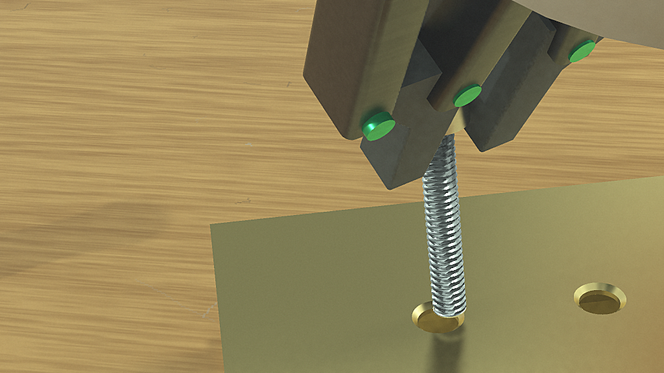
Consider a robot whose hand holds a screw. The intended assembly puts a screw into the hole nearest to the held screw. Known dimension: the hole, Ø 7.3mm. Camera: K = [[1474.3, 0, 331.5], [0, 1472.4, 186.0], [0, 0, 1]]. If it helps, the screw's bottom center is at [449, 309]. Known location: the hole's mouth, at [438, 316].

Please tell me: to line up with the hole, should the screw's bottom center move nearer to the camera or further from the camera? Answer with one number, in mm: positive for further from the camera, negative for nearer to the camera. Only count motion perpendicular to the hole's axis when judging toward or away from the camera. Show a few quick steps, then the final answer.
Bottom at [449, 309], hole at [438, 316]
Gap along the axis ≈ 2.0 mm
Pushed straight in, it lands at [449, 318]
Its miss has a component of 1.6 px nearer to the camera
Scale that way ≈ 3.57 px/mm
Offset = 1.6 / 3.57 = 0.4 mm
=> +0.4

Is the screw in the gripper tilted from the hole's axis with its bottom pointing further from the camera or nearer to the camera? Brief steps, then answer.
Bottom at [449, 309]
30 mm back along its center line: [438, 159]
If it were straight, that would be at [449, 165]
The difference has a component of 6.6 px further from the camera
At about 3.29 px/mm, that's 6.6 / 3.29 = 2.0 mm
Its top leans asin(2.0 / 30) = 4° that way, so its bottom points nearer to the camera
=> nearer

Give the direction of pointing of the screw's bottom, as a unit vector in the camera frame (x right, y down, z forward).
[0.10, 0.87, 0.49]
